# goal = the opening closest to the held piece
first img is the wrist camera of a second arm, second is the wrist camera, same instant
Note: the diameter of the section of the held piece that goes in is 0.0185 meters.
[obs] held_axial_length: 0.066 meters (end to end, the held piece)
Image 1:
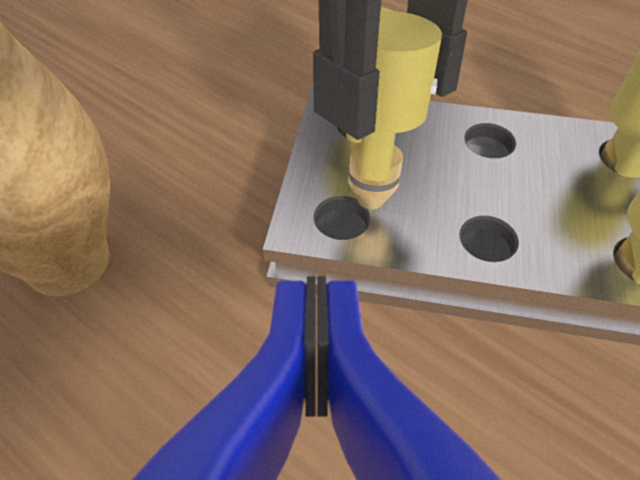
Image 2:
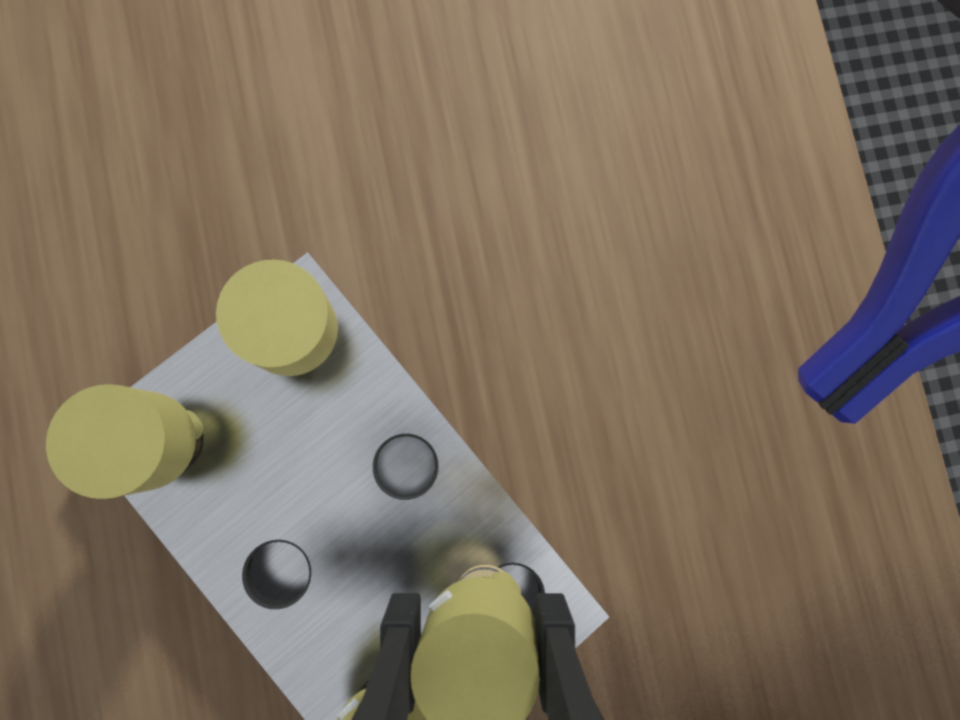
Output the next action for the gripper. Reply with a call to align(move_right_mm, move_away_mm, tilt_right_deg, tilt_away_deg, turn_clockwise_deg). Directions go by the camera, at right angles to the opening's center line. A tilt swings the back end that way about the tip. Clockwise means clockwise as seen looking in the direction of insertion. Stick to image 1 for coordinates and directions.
align(-10.5, -2.8, -1, -11, 0)
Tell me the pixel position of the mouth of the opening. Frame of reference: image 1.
[341, 217]
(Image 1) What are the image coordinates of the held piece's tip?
[370, 201]
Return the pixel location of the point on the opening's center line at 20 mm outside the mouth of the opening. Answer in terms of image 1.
[343, 182]
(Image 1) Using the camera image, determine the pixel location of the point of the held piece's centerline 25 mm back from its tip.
[377, 146]
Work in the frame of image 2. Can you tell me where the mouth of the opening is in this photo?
[512, 596]
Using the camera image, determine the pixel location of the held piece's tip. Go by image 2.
[486, 584]
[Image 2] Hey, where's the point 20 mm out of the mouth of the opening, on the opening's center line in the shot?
[521, 611]
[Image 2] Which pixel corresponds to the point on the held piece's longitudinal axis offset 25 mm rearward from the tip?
[483, 612]
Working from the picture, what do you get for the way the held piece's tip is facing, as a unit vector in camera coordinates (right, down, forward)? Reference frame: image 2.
[0.05, 0.00, 1.00]
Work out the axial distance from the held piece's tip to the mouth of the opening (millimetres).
7.0
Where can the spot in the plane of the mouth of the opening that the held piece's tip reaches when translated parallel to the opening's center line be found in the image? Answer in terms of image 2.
[484, 580]
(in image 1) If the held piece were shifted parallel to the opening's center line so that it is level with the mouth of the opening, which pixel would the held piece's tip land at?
[369, 213]
